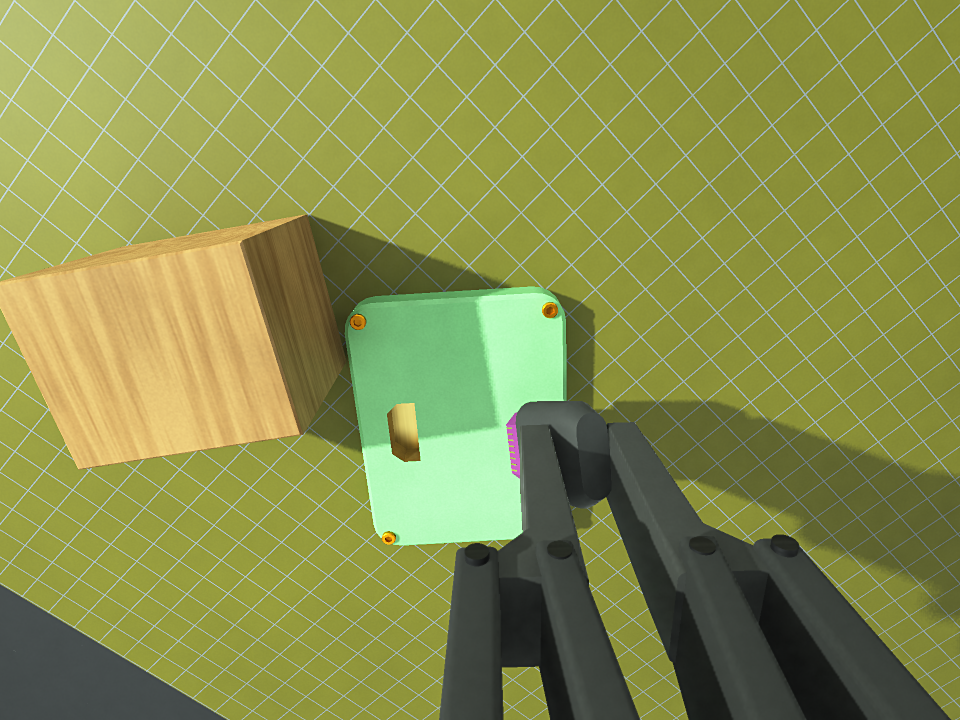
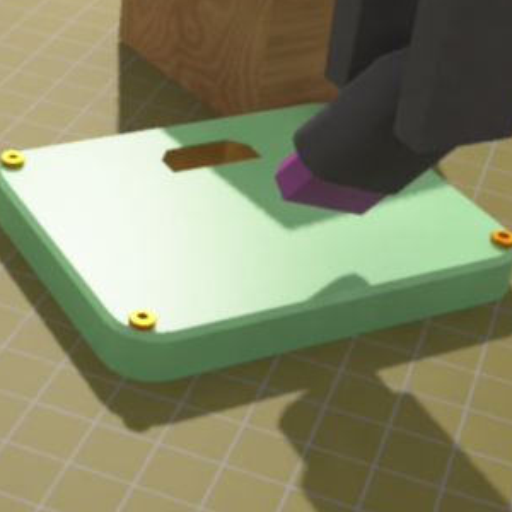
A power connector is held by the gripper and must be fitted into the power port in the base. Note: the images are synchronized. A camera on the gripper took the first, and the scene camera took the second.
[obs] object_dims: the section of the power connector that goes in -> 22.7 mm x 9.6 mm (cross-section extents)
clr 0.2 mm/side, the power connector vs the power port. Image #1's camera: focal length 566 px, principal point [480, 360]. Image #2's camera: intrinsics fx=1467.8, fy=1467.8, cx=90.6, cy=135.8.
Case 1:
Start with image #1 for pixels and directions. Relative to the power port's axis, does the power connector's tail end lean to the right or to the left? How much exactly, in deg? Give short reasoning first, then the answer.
Leading end at [521, 446]
30 mm back along its center line: [574, 453]
If it were straight, that would be at [529, 499]
The difference has a component of 42.8 px to the right
At about 3.56 px/mm, that's 42.8 / 3.56 = 12.0 mm
Its tail end leans asin(12.0 / 30) = 24° that way, so its leading end points to the left
Answer: 24 deg right
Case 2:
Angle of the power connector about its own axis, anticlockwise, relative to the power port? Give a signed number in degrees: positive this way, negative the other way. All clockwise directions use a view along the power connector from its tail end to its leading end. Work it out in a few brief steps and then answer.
Across its leading end, its midline runs from [517, 412] to [525, 480]
Matched to the power port, that would run from [516, 412] to [526, 480]
So it's rolled about 2° clockwise
Answer: -2
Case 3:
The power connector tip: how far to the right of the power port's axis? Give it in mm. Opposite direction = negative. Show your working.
Leading end at [521, 446], power port at [403, 433]
Gap along the axis ≈ 14.2 mm
Pushed straight in, it lands at [518, 426]
Its miss has a component of 114.3 px to the right
Scale that way ≈ 2.84 px/mm
Offset = 114.3 / 2.84 = 40.2 mm
Answer: +40.2
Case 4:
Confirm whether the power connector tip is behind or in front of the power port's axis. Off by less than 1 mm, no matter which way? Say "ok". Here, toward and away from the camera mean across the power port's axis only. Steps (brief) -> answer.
Image #1: leading end at [521, 446], power port at [403, 433]
Image #2: leading end at [314, 189], power port at [207, 154]
Let g be the gap along the axis, d the offset away from image #1's camera, and s the offset to the right in image #1
s ≈ 40.2 mm
In image #1 it looks -4.4 mm out along the axis: 0.48 g + 0.86 d - 0.18 s = -4.4
In image #2 it looks -4.1 mm out along the axis: 0.87 g - 0.22 d - 0.43 s = -4.1
Solving: g = 14.0 mm, d = -4.5 mm
Answer: in front
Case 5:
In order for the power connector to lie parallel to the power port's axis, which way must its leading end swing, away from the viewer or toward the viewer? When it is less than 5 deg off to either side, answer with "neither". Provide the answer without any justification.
toward
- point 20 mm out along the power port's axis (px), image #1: [396, 463]
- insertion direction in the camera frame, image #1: [-0.01, -0.35, 0.94]
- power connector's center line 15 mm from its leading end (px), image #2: [366, 147]
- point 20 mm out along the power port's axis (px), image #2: [218, 75]
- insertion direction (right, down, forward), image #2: [-0.07, 0.87, 0.48]
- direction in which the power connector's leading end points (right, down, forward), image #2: [-0.57, 0.56, 0.59]
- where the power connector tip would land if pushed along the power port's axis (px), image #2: [304, 248]
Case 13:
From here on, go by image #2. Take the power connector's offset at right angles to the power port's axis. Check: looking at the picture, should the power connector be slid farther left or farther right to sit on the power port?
Farther left
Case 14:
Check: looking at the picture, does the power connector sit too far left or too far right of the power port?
Too far right
